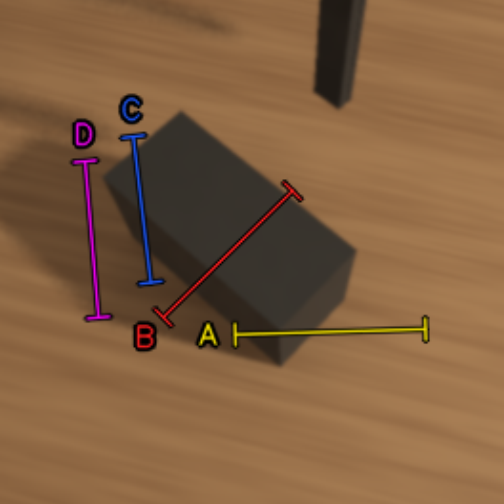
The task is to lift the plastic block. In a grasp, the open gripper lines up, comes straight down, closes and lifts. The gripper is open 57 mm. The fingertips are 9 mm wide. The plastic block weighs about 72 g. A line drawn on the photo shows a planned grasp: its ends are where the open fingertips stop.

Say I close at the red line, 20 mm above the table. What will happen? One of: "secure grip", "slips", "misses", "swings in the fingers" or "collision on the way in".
secure grip
